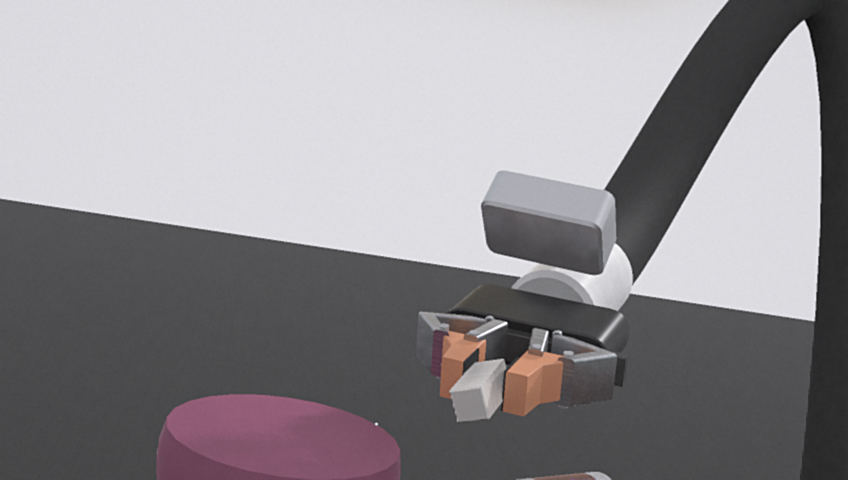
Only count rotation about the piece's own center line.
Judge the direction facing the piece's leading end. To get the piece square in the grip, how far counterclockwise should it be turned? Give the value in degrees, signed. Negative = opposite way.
-19
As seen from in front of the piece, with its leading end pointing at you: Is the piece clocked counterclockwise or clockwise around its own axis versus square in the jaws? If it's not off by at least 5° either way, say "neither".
counterclockwise
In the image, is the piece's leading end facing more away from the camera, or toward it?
toward
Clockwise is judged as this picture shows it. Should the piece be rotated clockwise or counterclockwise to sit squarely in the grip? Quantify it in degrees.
clockwise, 19°
